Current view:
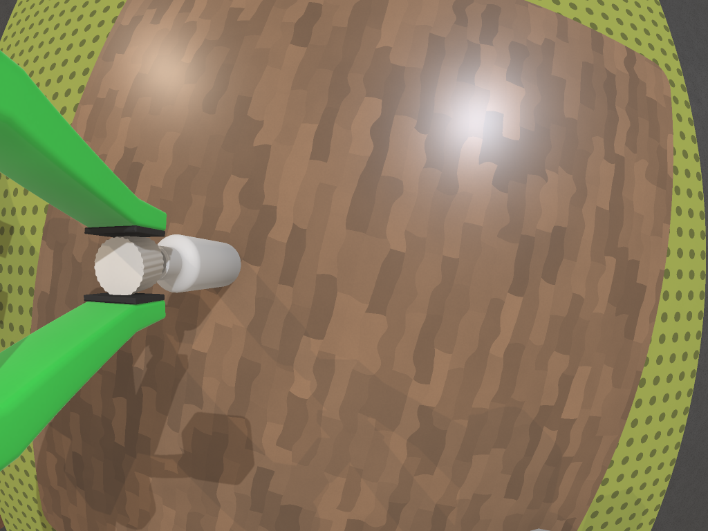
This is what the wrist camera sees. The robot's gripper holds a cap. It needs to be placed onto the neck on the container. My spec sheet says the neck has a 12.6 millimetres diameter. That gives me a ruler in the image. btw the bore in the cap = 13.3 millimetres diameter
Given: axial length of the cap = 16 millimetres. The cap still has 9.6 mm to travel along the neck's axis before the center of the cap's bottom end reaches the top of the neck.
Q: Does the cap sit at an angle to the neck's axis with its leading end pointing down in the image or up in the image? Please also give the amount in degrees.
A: up, 6 degrees
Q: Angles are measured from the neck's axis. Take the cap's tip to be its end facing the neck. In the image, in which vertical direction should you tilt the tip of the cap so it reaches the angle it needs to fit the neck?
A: Down
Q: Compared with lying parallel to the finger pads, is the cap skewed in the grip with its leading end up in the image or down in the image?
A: up
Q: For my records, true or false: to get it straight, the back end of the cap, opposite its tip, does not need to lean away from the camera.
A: False
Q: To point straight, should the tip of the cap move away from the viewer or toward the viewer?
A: toward
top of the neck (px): (154, 263)
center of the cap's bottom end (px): (140, 262)
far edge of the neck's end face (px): (140, 262)
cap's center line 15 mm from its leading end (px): (119, 266)
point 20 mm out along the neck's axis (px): (122, 262)
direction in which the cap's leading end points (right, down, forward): [-0.12, -0.09, 0.99]
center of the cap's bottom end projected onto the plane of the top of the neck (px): (154, 262)
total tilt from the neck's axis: 10 degrees
